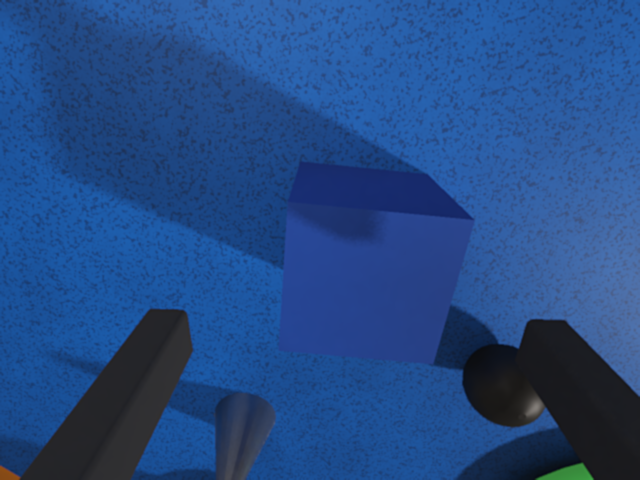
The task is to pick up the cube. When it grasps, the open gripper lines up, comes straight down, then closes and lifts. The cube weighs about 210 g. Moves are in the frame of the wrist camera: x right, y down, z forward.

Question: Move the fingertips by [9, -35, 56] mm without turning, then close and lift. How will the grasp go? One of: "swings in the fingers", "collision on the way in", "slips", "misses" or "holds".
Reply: holds

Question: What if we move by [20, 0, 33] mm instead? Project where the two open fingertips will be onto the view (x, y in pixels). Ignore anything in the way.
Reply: [274, 308] and [522, 315]

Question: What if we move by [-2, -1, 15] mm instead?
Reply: [202, 314] and [488, 322]

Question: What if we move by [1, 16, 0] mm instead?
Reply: [195, 383] and [521, 392]

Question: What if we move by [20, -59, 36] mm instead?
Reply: [275, 156] and [518, 161]
